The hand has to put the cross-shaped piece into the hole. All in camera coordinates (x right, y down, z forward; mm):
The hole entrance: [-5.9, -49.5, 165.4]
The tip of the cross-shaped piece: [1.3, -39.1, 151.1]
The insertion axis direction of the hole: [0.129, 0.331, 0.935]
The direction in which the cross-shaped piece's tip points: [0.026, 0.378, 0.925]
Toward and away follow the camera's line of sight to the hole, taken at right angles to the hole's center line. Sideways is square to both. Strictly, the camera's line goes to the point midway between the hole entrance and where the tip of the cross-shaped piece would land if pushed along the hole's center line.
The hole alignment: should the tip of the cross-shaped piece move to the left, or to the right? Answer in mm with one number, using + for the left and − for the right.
5
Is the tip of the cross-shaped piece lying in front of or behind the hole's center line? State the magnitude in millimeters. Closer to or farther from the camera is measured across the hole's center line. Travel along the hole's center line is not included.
16 mm in front
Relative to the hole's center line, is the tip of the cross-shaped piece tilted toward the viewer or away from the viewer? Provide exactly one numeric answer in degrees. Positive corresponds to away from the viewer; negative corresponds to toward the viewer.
-1
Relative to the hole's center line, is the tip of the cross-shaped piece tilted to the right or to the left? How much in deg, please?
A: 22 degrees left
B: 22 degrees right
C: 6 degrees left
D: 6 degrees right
C
